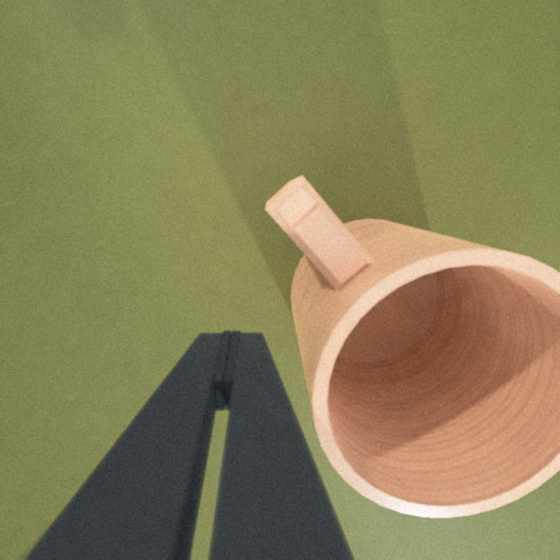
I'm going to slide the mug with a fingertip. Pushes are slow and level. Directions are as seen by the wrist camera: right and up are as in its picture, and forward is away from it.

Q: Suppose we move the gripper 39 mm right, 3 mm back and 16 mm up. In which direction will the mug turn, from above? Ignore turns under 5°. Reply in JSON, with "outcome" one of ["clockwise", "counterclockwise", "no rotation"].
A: {"outcome": "clockwise"}
